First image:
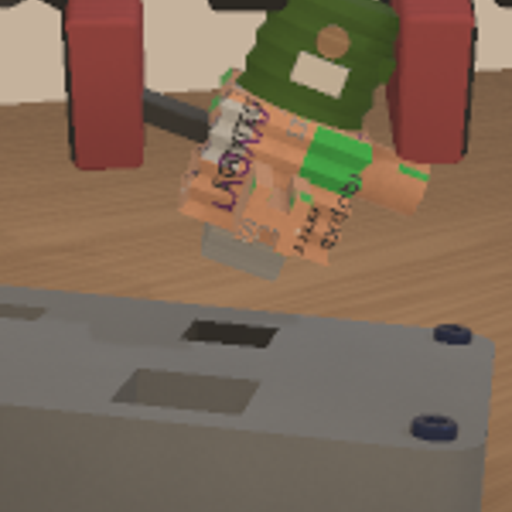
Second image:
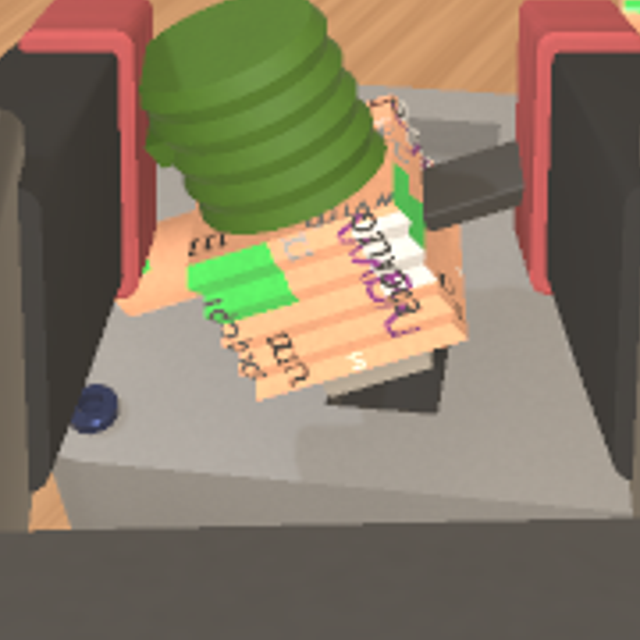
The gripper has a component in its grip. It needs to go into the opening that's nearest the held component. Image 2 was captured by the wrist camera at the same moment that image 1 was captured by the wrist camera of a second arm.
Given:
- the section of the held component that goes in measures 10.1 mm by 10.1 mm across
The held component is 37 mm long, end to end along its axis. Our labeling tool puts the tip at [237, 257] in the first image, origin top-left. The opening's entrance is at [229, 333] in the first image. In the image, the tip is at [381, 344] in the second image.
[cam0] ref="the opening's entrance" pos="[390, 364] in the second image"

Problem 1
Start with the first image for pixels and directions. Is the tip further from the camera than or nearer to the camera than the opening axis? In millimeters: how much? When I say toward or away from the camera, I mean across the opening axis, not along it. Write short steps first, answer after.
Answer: The first image: tip at [237, 257], opening at [229, 333]
The second image: tip at [381, 344], opening at [390, 364]
Let g be the gap along the axis, d the offset away from the first image's camera, and s the offset to the right in the first image
s ≈ 0.3 mm
In the first image it looks 9.7 mm out along the axis: 0.97 g + 0.24 d = 9.7
In the second image it looks 1.9 mm out along the axis: 0.61 g - 0.79 d + 0.07 s = 1.9
Solving: g = 8.9 mm, d = 4.5 mm
Final answer: further, 4.5 mm
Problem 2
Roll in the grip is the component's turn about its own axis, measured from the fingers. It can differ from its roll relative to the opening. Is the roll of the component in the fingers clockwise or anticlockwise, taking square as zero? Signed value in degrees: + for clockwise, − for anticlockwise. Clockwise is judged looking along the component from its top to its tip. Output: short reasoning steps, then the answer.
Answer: Across its tip, its midline runs from [202, 244] to [272, 270]
Square in the fingers, that would run from [202, 244] to [272, 269]
So it's rolled about 1° clockwise
Final answer: +1
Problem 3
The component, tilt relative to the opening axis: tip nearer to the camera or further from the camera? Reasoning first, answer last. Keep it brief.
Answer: If it were straight, the component would be seen about 79° from end-on
It's seen about 73° from end-on
Its top leans 79 - 73 = 6° nearer to the camera, so its tip points further from the camera
Final answer: further
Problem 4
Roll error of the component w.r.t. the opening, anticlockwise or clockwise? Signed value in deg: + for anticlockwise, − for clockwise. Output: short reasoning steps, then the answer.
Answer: Across its tip, its midline runs from [202, 244] to [272, 270]
Matched to the opening, that would run from [203, 242] to [271, 272]
So it's rolled about 11° anticlockwise
Final answer: +11
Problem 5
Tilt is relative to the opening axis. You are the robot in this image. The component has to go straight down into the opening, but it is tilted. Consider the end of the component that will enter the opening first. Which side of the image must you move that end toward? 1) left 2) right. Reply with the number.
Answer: 2
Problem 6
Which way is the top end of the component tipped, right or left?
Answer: It's tipped right.
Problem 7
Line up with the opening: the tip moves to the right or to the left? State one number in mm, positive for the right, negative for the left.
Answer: -0.3
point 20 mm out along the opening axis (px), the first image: [241, 176]
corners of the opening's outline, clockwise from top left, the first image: [197, 320], [276, 328], [264, 347], [181, 339]
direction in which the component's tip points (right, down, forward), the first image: [-0.38, 0.91, 0.17]
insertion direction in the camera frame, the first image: [-0.08, 0.99, 0.09]
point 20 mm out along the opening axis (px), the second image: [377, 226]
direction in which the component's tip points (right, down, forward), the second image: [0.33, 0.78, 0.54]
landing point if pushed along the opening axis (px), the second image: [387, 402]
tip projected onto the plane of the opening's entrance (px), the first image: [232, 325]
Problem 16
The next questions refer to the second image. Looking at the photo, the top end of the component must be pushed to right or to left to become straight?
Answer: right
